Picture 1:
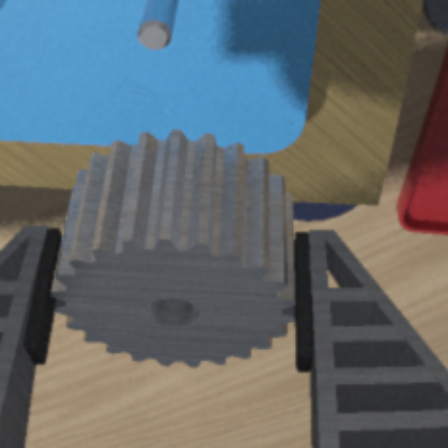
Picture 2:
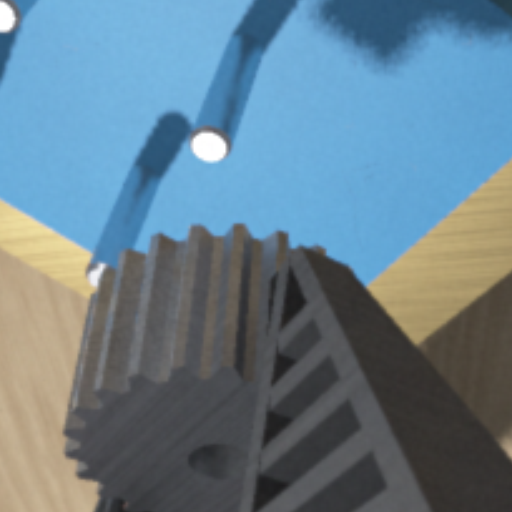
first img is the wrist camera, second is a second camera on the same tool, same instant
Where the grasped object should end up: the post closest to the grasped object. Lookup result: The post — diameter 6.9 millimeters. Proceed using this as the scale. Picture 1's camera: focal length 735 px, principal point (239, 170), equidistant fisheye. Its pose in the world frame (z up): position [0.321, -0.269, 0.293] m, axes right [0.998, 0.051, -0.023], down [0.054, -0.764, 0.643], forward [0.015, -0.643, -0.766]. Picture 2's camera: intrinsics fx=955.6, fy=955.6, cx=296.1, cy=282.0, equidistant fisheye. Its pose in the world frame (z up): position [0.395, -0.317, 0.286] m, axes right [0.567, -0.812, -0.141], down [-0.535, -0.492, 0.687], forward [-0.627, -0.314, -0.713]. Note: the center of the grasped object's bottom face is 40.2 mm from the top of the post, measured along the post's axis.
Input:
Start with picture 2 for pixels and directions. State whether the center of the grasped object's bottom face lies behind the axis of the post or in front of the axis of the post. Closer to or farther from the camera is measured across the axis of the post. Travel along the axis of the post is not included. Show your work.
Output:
Picture 2: leading end at (232, 326), post at (209, 147)
Picture 1: leading end at (182, 208), post at (153, 37)
Let g be the gap along the axis, d the offset away from picture 2's camera, and s the offset to the right in picture 2
s ≈ 10.5 mm
In picture 2 it looks 19.6 mm out along the axis: 0.62 g + 0.79 d - 0.04 s = 19.6
In picture 1 it looks 10.6 mm across the axis (right is positive): -0.85 d + 0.52 s = 10.6
Solving: g = 40.0 mm, d = -6.0 mm
Answer: In front

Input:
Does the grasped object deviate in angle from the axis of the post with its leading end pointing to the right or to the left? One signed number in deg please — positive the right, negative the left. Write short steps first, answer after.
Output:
Leading end at (232, 326)
10 mm back along its center line: (227, 393)
If it were straight, that would be at (216, 388)
The difference has a component of 11.7 px to the right
At about 8.62 px/mm, that's 11.7 / 8.62 = 1.4 mm
Its tail end leans asin(1.4 / 10) = 8° that way, so its leading end points to the left
Answer: -8

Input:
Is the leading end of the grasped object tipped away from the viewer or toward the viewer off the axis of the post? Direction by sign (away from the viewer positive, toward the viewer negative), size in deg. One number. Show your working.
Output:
Leading end at (232, 326)
10 mm back along its center line: (227, 393)
If it were straight, that would be at (216, 388)
The difference has a component of 1.9 px away from the viewer
At about 5.34 px/mm, that's 1.9 / 5.34 = 0.4 mm
Its tail end leans asin(0.4 / 10) = 2° that way, so its leading end points toward the viewer
Answer: -2
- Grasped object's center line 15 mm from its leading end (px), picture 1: (175, 286)
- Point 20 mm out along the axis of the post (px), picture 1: (140, 93)
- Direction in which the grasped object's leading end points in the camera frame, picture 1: [0.02, -0.74, 0.67]
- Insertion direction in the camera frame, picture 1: [0.02, -0.64, 0.77]
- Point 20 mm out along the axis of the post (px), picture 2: (179, 229)
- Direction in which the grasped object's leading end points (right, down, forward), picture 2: [0.02, -0.74, 0.67]
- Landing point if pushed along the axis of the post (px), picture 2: (282, 137)
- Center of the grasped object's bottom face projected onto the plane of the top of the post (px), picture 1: (198, 73)
